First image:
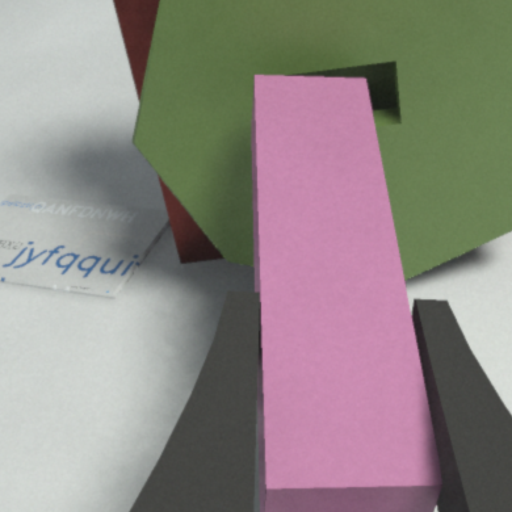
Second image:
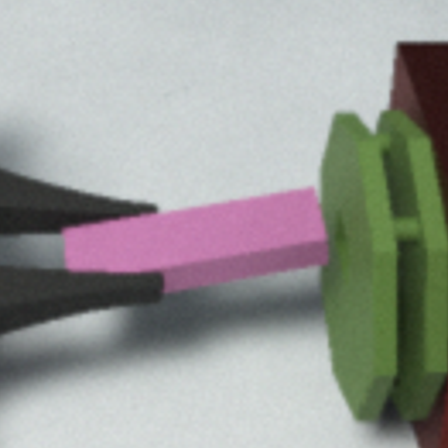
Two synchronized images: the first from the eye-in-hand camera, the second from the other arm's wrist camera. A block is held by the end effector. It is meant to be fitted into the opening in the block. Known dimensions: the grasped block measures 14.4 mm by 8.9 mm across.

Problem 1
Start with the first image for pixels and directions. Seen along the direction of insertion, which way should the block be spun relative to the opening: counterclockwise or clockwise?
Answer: It should be spun counterclockwise.

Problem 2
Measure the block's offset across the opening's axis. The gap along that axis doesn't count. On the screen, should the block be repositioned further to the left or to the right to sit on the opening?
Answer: It should be repositioned further to the right.

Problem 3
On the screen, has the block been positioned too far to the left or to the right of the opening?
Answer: It has been positioned too far to the left.

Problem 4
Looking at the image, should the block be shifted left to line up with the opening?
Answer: No

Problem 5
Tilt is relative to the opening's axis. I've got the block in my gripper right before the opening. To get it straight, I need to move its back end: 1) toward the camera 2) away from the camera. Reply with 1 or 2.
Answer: 1

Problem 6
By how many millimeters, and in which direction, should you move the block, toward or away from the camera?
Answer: 2.2 mm away from the camera
